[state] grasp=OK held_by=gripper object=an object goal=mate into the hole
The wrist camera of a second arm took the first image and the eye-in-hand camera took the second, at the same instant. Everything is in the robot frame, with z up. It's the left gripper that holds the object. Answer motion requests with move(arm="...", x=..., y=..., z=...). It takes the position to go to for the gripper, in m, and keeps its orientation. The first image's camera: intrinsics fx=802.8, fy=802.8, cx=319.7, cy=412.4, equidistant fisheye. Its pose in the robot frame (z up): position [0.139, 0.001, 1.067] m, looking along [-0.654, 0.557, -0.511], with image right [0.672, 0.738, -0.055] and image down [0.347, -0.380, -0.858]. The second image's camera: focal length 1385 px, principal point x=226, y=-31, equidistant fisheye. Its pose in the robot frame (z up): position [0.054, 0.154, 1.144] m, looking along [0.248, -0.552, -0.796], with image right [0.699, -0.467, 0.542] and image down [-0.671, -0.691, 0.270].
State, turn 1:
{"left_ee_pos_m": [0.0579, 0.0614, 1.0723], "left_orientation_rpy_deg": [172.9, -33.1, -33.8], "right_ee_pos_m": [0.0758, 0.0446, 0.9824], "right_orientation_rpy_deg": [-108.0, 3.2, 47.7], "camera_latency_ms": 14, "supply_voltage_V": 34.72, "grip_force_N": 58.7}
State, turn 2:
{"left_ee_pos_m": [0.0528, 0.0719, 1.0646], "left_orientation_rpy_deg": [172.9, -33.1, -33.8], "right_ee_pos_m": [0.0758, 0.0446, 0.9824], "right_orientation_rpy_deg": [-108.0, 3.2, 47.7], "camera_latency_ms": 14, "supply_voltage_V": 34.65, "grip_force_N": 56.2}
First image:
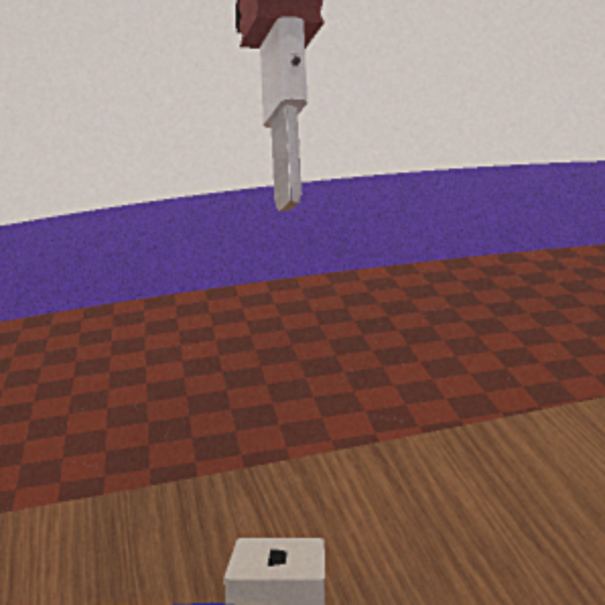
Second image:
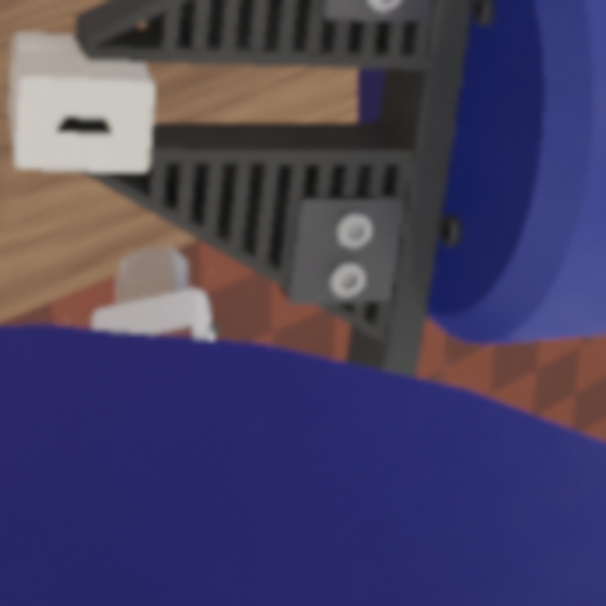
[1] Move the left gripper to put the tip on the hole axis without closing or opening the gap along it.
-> move(arm="left", x=0.0499, y=0.0719, z=1.0638)

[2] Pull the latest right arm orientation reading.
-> [-108.0, 3.2, 47.7]

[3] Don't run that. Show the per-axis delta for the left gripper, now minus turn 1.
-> [-0.0051, 0.0105, -0.0077]
